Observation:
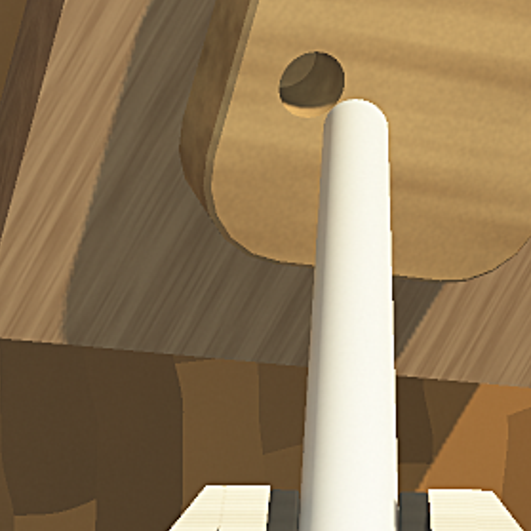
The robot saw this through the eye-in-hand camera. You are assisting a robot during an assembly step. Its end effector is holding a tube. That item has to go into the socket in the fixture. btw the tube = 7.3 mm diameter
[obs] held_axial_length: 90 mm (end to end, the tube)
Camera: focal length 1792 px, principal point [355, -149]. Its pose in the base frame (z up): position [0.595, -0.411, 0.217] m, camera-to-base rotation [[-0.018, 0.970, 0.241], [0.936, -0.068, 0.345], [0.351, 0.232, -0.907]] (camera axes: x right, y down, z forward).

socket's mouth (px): [312, 84]
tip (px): [355, 129]
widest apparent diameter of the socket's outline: 70 px
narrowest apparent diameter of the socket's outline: 61 px
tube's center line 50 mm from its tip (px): [351, 354]
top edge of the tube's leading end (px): [355, 99]
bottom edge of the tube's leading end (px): [355, 159]
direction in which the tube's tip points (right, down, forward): [0.01, -0.24, 0.97]
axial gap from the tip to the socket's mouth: 11.1 mm
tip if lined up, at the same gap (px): [344, 119]
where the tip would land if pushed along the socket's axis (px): [322, 94]
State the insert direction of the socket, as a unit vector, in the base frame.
[0.00, 0.00, -1.00]
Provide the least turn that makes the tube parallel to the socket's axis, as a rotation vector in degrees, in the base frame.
[-21, 0, 0]
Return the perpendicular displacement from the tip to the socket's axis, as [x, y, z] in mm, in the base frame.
[-1.4, -1.3, 0.0]
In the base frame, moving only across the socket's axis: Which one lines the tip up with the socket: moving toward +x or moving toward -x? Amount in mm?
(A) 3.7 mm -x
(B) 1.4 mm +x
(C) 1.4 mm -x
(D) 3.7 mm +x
C
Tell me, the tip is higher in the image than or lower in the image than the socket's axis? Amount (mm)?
lower, 1.5 mm
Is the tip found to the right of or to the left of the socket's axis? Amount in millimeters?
right, 1.3 mm
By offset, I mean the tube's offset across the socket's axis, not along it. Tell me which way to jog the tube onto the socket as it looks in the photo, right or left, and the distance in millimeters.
Left, 1.3 millimeters
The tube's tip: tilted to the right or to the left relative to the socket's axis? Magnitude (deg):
right, 21°
